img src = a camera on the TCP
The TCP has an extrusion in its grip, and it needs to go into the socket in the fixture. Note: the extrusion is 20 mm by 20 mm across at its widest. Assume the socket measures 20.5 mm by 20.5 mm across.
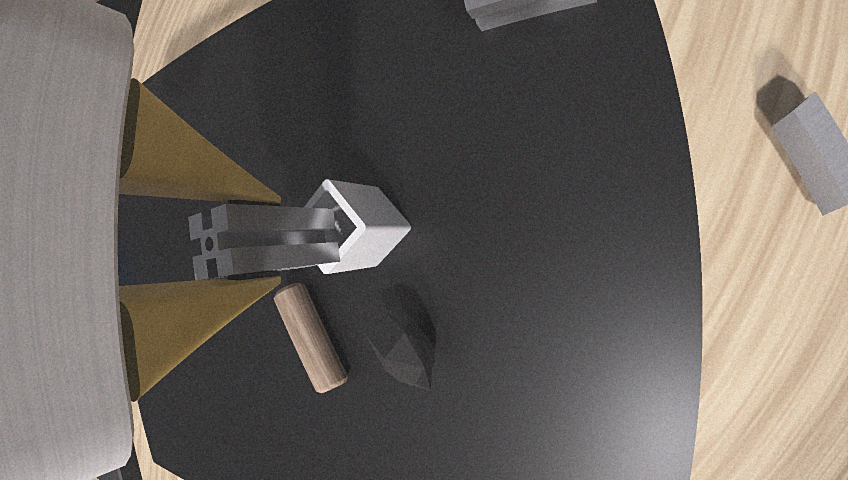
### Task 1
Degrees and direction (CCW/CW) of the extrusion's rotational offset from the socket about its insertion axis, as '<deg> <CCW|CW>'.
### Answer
34 CW

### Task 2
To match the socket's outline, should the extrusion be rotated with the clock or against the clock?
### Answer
against

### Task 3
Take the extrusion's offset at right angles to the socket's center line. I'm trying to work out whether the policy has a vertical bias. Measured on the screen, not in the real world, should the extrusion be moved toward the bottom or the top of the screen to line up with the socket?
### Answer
Top

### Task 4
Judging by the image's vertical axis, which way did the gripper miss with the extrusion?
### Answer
Down

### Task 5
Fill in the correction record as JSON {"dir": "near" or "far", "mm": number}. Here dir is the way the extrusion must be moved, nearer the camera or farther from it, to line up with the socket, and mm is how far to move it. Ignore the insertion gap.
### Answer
{"dir": "near", "mm": 5}

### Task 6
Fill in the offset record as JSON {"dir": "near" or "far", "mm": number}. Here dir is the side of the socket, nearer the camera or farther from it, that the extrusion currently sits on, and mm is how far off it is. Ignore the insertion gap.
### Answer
{"dir": "far", "mm": 5}

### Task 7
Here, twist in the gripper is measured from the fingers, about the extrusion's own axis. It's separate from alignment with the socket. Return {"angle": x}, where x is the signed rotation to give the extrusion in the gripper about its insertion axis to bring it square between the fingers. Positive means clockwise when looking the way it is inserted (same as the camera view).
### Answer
{"angle": 9}
